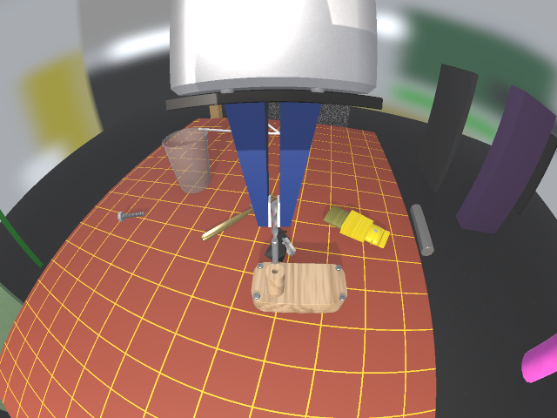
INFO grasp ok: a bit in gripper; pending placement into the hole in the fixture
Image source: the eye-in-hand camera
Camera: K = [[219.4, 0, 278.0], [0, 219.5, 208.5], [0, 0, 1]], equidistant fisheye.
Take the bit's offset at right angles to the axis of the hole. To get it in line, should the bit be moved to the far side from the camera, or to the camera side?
To the camera side, 1.9 mm.

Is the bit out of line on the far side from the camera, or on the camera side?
On the far side from the camera, 1.9 mm.

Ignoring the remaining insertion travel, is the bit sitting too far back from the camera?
Yes.

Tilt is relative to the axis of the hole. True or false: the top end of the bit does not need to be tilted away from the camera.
False
